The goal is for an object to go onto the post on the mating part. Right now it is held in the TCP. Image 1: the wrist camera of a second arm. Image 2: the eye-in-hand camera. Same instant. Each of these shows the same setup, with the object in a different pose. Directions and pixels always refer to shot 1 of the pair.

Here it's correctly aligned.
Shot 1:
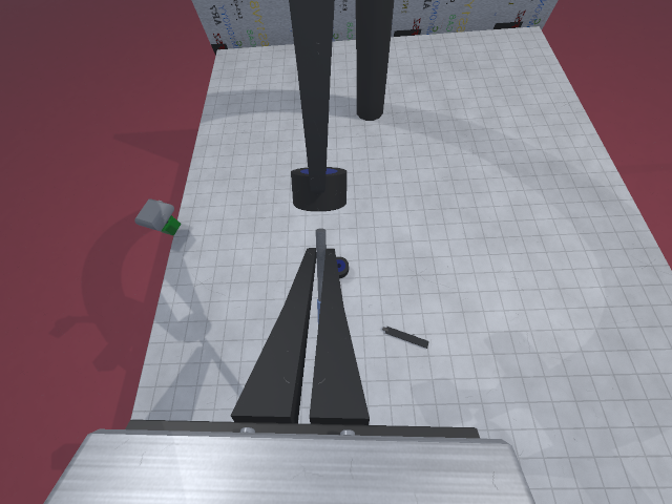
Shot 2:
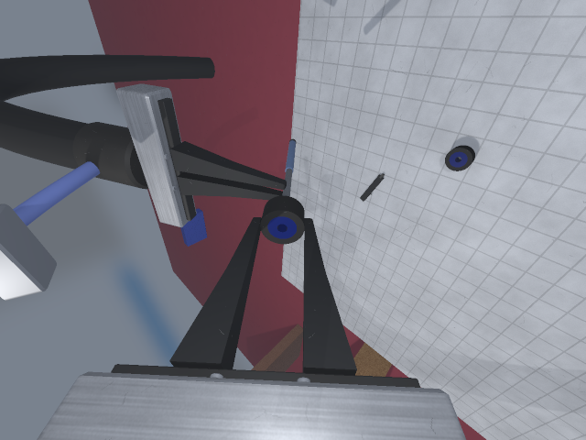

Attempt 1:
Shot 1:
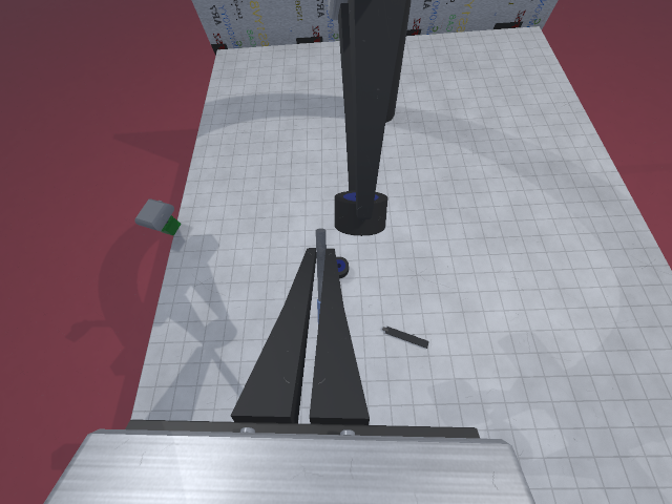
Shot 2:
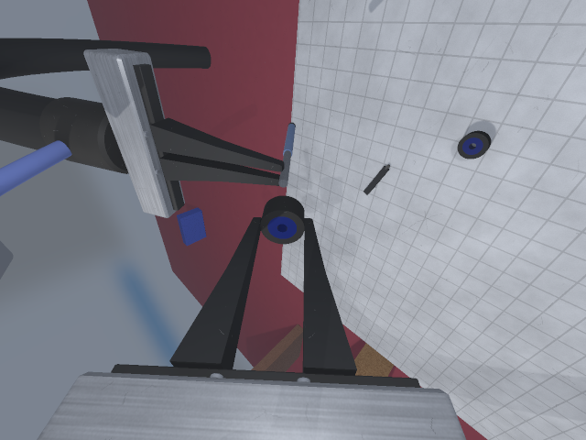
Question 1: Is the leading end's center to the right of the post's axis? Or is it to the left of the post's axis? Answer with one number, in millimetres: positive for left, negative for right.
-26.2
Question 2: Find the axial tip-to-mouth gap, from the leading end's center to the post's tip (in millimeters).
1.8 mm
